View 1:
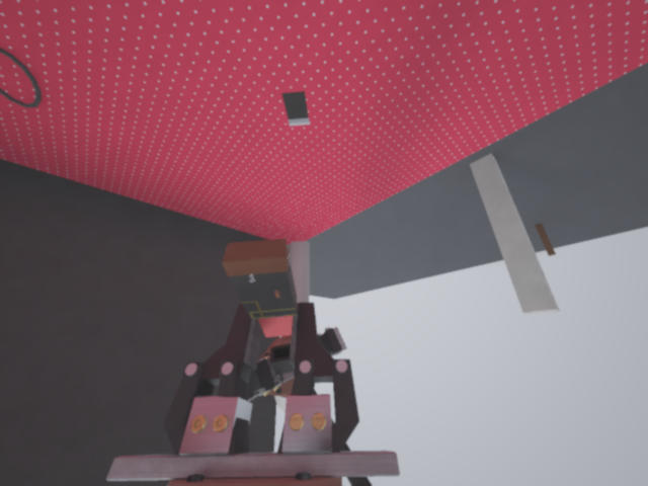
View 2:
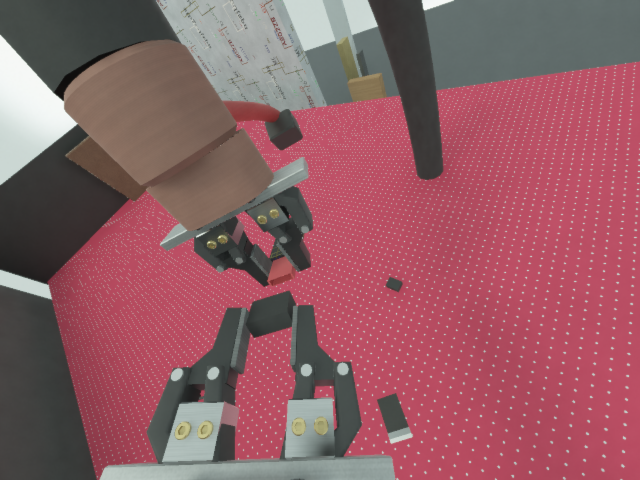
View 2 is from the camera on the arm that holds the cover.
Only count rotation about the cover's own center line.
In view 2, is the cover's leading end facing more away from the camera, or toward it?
away
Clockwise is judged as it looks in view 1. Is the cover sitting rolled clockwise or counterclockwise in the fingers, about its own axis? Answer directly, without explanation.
clockwise
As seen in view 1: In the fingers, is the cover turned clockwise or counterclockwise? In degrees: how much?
clockwise, 17 degrees
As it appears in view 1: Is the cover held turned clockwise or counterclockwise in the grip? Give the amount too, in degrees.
clockwise, 17 degrees
